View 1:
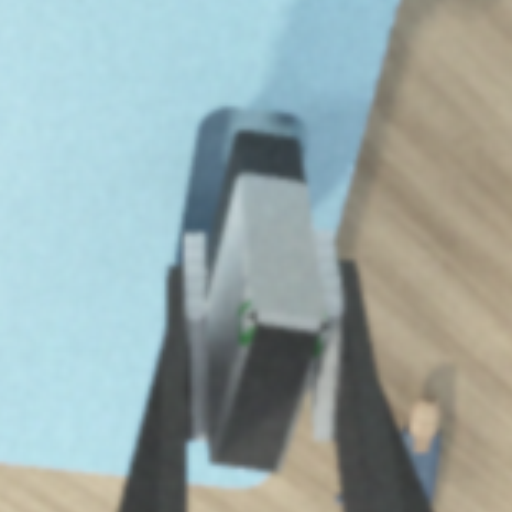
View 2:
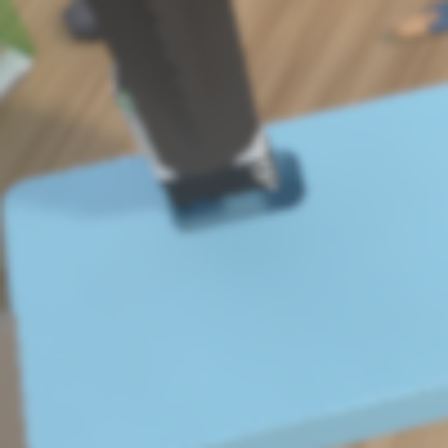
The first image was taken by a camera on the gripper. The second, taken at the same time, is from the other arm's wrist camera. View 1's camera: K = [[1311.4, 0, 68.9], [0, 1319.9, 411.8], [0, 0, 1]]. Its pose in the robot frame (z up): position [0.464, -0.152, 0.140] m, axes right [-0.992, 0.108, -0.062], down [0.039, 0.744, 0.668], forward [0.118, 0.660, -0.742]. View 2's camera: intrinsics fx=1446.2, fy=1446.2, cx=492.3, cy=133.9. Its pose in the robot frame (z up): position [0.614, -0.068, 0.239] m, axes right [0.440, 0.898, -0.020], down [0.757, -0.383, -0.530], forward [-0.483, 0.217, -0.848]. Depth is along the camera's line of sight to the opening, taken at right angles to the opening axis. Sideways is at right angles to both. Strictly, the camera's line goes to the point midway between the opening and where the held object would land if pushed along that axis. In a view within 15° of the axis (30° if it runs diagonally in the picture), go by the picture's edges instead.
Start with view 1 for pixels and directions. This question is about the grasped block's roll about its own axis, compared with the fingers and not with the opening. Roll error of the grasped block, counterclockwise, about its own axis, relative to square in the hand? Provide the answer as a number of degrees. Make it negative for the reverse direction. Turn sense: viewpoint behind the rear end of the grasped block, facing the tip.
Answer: -12
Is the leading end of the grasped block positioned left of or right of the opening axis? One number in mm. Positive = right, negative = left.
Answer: 1.3
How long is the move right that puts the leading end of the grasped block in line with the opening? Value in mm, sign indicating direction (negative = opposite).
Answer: -1.3
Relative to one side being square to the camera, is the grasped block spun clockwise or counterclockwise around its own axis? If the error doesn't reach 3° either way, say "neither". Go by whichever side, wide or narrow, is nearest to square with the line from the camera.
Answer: clockwise
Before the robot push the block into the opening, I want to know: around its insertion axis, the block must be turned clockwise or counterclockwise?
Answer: Counterclockwise
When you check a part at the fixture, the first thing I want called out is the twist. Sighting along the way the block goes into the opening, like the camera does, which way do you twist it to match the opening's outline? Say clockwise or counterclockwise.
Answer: counterclockwise
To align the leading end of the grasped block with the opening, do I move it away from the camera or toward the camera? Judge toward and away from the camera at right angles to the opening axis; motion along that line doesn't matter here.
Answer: away
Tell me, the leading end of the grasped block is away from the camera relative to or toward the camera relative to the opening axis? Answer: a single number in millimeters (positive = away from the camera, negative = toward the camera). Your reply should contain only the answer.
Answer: -1.5
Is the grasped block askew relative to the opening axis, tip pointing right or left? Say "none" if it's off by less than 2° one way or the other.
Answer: none
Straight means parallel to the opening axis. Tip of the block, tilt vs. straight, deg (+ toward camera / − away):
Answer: -3°
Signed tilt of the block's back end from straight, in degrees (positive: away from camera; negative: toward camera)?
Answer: -3°
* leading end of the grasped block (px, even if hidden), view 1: (249, 203)
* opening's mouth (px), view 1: (239, 201)
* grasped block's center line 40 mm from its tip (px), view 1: (265, 396)
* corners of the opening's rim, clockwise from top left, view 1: (201, 103), (315, 115), (273, 289), (171, 278)
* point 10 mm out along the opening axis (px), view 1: (242, 244)
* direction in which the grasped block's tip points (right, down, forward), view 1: [0.07, -0.63, 0.77]
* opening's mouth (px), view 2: (235, 190)
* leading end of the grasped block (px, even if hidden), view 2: (223, 180)
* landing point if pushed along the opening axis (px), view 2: (226, 188)
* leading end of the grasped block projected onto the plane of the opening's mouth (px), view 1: (248, 191)
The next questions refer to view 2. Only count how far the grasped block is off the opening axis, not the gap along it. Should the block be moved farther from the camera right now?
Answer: No
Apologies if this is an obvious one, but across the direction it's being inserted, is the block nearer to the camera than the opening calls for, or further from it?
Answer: further
